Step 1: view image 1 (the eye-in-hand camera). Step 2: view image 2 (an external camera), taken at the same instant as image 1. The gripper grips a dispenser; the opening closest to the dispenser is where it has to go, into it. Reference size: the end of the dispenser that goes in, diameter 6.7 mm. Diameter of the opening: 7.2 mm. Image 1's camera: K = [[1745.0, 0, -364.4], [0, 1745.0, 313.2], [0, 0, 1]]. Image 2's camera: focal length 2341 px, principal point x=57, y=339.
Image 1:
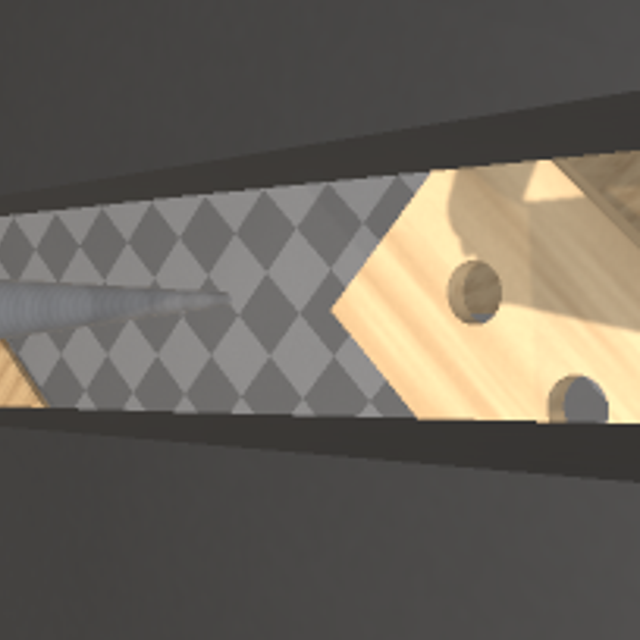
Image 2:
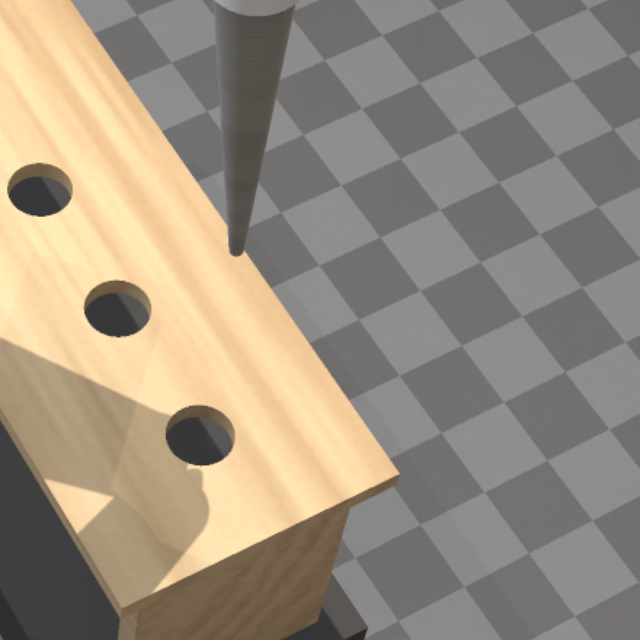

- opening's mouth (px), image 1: x=474, y=292
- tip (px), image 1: x=226, y=299
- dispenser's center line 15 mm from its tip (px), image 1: x=114, y=303
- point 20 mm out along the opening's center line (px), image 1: x=337, y=297
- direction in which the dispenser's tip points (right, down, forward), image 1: [0.89, -0.04, 0.45]
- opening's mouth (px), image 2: x=200, y=435
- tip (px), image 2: x=236, y=250
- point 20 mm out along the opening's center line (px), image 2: x=217, y=332
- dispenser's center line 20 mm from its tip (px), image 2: x=246, y=111
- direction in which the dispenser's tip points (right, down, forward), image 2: [0.02, 0.55, 0.84]
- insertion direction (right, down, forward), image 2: [-0.03, 0.53, 0.85]
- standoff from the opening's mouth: 35 mm
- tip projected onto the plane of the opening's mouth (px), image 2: x=204, y=438
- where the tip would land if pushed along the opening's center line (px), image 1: x=469, y=290

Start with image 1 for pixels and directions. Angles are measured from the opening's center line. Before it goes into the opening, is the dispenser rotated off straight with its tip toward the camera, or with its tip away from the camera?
It's rotated with its tip away from the camera.

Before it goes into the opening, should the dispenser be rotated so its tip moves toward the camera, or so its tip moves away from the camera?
It should be rotated so its tip moves toward the camera.

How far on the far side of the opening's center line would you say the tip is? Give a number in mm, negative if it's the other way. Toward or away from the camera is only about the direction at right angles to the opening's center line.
1

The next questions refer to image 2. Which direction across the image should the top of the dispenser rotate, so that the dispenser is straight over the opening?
Right

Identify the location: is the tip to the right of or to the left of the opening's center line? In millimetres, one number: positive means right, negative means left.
1

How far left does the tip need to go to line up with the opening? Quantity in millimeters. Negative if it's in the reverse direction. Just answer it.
1

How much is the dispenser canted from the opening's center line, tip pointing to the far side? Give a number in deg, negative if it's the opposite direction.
-0.7
